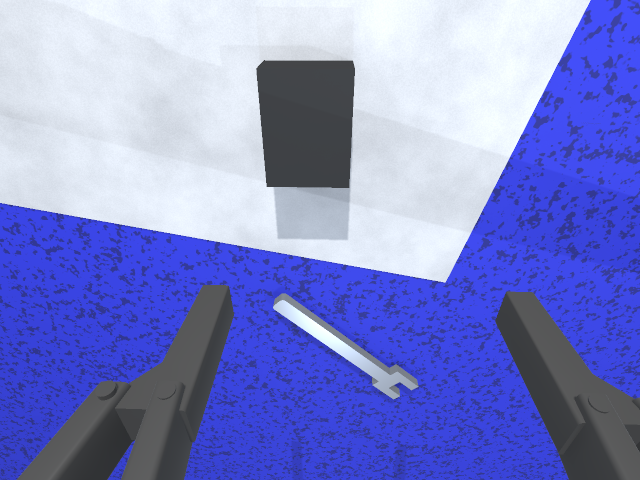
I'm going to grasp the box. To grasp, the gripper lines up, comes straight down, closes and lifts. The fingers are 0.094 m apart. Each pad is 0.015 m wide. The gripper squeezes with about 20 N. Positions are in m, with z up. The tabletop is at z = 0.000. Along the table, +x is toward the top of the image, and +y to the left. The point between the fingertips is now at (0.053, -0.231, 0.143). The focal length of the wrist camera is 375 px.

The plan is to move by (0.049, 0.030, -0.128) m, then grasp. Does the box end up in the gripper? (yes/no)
yes
